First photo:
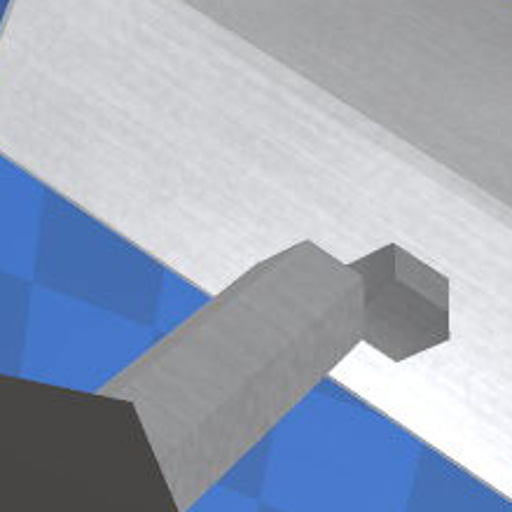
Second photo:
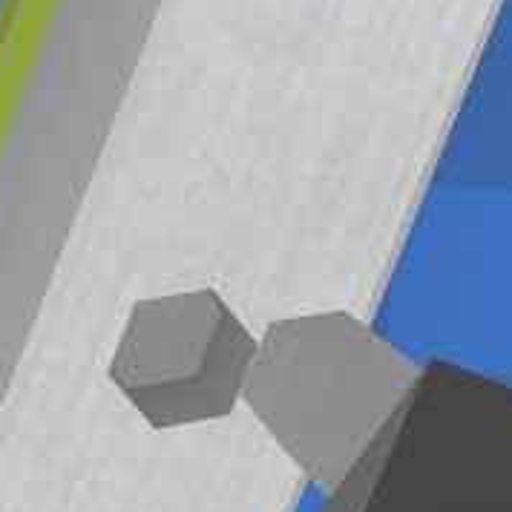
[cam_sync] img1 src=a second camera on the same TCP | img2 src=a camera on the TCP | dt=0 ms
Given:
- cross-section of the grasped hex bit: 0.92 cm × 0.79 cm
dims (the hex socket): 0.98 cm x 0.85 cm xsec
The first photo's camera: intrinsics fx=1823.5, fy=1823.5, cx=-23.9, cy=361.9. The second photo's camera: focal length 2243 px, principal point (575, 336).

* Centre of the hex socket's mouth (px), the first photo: (394, 303)
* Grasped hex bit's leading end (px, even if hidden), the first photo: (312, 298)

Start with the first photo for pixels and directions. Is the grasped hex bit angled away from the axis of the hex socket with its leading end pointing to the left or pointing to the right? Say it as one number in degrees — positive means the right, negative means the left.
0
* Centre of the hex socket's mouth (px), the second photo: (183, 359)
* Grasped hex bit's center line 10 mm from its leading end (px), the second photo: (357, 420)
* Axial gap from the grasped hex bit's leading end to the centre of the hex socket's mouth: 12.9 mm
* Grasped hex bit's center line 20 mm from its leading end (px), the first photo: (181, 413)
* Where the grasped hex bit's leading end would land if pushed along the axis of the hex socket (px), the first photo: (381, 237)
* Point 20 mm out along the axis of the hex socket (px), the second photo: (255, 439)
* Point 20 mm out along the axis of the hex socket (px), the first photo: (284, 409)
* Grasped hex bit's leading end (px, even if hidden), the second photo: (311, 378)

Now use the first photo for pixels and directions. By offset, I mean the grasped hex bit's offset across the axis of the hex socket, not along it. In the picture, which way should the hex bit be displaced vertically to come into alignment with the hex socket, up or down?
Down

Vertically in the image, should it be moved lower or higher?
Lower
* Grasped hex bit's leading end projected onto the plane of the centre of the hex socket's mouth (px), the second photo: (261, 331)

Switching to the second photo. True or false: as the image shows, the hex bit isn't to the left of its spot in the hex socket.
True
